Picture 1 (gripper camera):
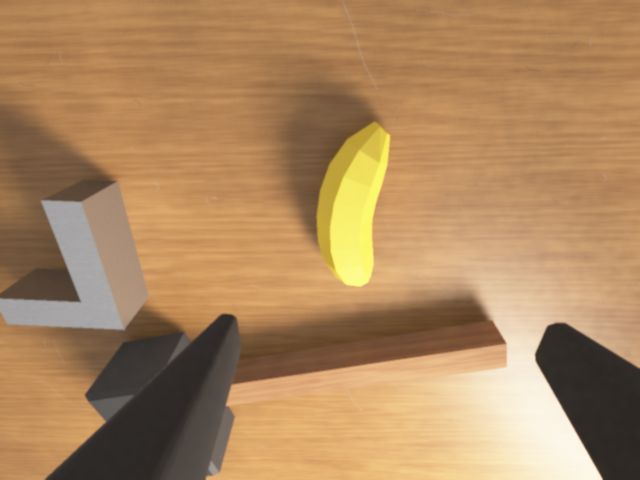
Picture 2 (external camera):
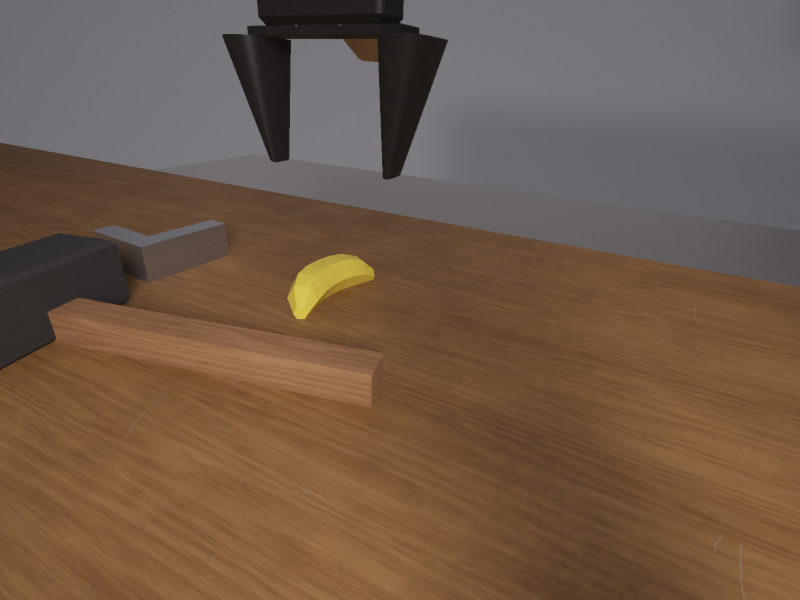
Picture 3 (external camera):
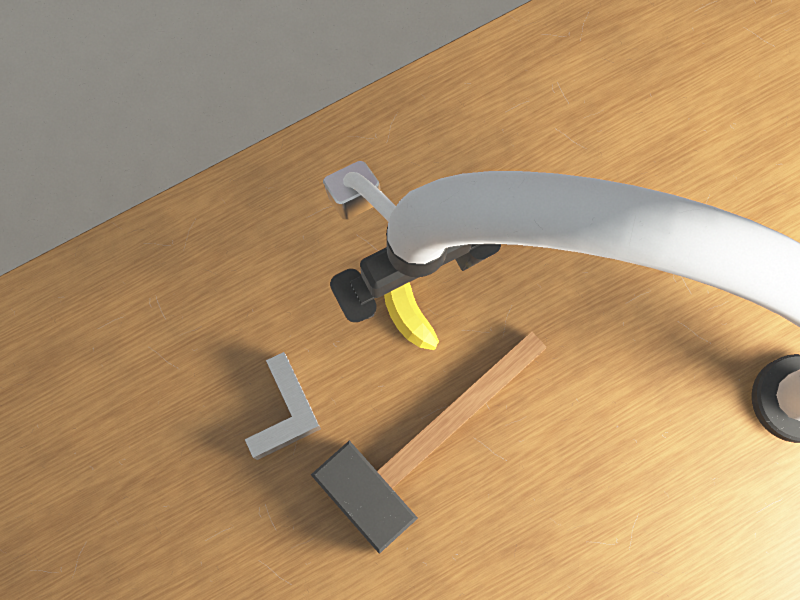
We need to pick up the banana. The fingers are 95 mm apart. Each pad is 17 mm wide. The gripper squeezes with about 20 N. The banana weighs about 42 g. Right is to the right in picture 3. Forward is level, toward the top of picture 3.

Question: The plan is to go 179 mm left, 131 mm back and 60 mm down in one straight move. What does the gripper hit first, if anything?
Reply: Nothing
